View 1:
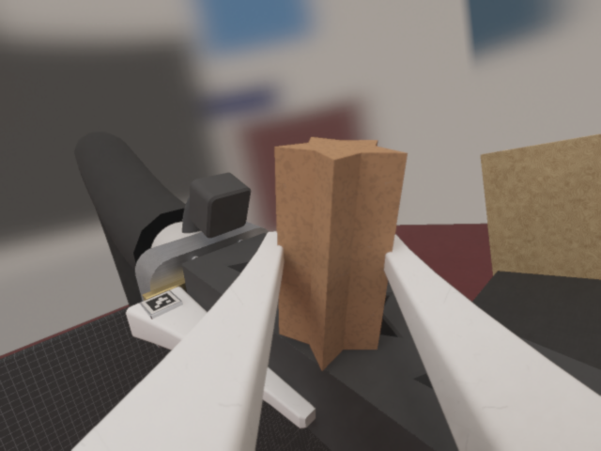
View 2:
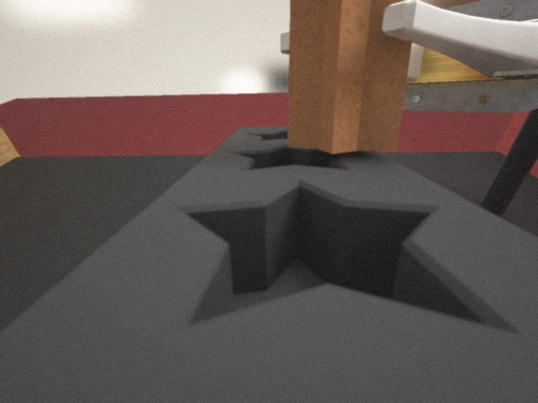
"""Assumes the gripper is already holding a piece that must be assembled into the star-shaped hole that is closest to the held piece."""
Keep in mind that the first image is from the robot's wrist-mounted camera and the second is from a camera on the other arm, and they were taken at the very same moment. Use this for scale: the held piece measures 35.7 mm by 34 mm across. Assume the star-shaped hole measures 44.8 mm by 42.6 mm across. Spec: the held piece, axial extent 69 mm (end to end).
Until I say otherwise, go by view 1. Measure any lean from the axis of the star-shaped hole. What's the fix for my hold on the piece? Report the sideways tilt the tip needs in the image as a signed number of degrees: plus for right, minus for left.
3°

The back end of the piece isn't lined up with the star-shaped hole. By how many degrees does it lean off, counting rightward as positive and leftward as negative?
+3°
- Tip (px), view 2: (340, 147)
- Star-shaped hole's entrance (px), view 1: (348, 309)
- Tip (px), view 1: (328, 330)

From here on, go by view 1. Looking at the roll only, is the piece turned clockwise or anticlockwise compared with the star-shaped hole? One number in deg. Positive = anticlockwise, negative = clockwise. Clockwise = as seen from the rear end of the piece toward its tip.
15

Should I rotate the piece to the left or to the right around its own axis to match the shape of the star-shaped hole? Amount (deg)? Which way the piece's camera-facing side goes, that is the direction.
Left, 15 degrees

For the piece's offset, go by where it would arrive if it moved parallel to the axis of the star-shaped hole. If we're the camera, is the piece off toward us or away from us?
toward us
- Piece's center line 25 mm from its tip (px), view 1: (332, 274)
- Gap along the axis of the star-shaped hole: 2.0 mm

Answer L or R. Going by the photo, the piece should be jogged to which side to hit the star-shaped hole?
R
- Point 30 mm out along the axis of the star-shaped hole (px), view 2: (293, 57)
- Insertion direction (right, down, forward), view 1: [0.03, 0.93, 0.37]

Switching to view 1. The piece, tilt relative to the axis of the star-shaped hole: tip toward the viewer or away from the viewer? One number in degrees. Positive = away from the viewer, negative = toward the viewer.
3
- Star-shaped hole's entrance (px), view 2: (291, 155)
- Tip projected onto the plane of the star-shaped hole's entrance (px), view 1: (328, 334)
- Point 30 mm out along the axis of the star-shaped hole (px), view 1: (350, 245)
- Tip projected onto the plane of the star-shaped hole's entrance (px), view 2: (340, 153)
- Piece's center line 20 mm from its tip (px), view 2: (345, 86)

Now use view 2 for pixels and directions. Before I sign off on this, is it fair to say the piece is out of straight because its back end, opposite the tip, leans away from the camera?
Yes

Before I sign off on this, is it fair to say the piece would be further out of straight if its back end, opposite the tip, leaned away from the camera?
Yes

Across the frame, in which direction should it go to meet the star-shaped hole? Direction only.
left
